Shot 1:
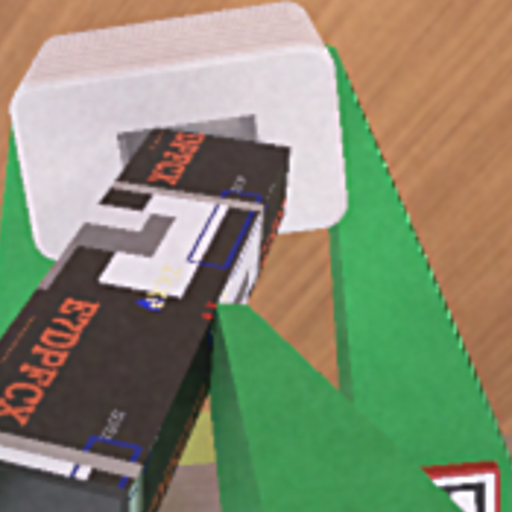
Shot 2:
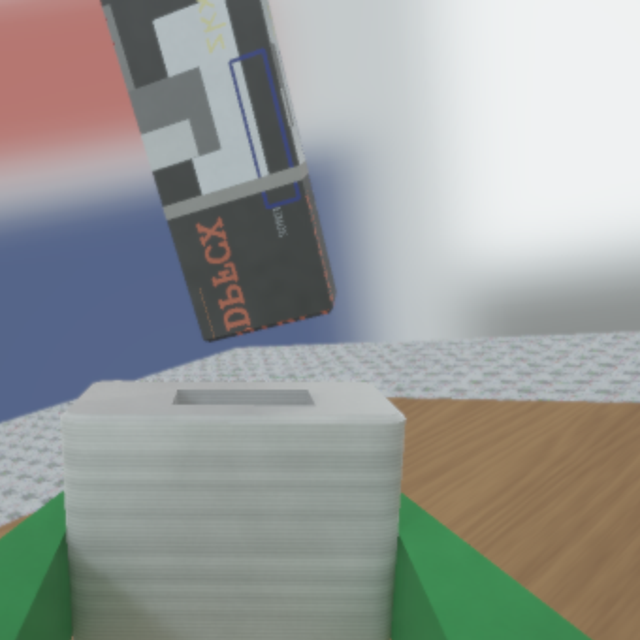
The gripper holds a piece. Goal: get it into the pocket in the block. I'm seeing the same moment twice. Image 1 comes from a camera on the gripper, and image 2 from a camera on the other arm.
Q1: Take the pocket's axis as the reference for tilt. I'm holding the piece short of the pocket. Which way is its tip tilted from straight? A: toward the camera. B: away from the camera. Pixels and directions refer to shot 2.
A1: B

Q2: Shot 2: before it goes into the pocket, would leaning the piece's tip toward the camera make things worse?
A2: no

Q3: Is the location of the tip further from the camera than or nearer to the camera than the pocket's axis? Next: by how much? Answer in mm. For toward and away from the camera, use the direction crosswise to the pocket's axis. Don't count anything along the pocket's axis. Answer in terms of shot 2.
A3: 2.0 mm further

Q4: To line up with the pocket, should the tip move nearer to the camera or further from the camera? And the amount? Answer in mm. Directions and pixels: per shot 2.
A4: 2.0 mm nearer

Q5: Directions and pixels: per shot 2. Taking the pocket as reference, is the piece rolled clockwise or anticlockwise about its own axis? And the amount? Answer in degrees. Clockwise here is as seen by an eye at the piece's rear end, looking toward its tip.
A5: 11 deg clockwise

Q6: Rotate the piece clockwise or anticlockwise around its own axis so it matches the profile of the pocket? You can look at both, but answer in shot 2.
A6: anticlockwise

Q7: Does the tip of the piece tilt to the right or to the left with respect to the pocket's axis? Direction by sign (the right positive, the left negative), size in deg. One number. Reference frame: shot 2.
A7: 16

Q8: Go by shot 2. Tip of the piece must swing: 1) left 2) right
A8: 1

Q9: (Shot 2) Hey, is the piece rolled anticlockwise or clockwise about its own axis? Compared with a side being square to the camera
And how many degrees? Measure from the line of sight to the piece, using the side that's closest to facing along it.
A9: 11 deg clockwise

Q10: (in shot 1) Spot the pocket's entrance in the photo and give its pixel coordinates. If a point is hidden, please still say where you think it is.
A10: (190, 162)

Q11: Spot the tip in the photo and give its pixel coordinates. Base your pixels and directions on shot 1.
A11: (220, 169)

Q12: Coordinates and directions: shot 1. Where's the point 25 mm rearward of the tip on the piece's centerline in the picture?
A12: (170, 256)

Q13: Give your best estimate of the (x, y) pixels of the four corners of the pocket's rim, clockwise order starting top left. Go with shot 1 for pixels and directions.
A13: (116, 133), (255, 114), (264, 191), (128, 208)

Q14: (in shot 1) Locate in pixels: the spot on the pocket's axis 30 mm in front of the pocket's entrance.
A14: (192, 232)

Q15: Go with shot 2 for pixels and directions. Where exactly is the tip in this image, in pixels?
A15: (272, 320)

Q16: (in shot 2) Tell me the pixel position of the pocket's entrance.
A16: (243, 397)

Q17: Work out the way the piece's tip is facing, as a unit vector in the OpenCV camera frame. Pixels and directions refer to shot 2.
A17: [0.29, 0.89, 0.35]

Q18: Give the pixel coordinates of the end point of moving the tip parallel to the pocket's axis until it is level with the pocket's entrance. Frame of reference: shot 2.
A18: (270, 394)

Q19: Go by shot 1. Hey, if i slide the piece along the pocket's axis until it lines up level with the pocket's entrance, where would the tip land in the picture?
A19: (218, 146)

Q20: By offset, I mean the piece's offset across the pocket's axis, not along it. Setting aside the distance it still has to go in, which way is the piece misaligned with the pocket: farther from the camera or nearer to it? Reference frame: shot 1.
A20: Nearer

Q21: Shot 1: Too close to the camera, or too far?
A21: Too close.
